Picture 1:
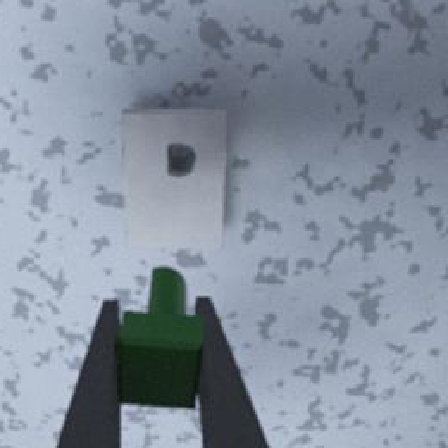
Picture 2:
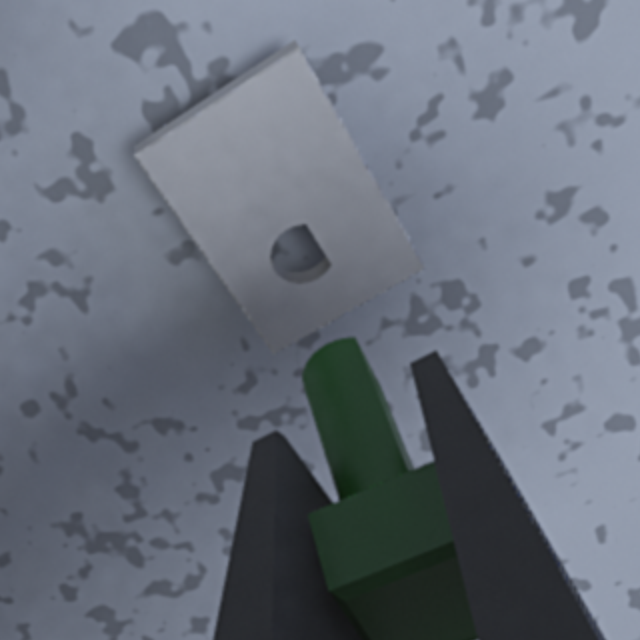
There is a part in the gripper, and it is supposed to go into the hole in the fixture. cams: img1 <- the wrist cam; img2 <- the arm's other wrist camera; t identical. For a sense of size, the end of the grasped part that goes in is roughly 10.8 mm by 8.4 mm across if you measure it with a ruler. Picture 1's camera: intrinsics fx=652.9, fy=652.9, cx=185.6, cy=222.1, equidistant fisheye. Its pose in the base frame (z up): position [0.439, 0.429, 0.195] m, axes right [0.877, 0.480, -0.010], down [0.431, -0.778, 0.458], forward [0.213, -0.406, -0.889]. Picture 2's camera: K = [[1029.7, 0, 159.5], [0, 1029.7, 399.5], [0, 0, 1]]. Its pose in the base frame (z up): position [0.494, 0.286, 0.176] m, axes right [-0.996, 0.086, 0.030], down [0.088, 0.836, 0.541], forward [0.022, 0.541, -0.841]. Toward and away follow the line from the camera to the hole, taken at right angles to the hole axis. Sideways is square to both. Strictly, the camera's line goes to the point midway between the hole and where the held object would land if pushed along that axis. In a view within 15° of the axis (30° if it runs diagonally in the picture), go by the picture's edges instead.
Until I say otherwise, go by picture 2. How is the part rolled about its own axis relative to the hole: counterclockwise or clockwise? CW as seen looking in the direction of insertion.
clockwise
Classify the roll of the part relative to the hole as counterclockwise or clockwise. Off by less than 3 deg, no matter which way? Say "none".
clockwise
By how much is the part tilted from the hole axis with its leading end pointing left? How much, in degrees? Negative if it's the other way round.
1
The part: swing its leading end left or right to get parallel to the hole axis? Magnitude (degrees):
1 deg right
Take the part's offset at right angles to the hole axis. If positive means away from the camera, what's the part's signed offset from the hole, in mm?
-10.0 mm
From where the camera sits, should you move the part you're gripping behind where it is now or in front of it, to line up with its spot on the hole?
Behind
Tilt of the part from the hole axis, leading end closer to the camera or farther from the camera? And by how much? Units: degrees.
7 deg closer
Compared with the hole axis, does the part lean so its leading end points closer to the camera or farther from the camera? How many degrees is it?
7 deg closer
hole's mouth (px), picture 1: (178, 160)
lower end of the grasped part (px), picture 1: (163, 287)
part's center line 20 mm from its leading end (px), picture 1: (161, 329)
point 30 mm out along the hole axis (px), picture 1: (175, 203)
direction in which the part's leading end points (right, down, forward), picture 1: [-0.01, -0.35, 0.94]
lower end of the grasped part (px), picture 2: (345, 372)
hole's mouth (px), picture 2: (302, 254)
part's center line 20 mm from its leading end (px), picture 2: (386, 485)
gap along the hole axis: 54.7 mm
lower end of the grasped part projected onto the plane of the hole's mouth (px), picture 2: (286, 203)
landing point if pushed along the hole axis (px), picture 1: (170, 189)
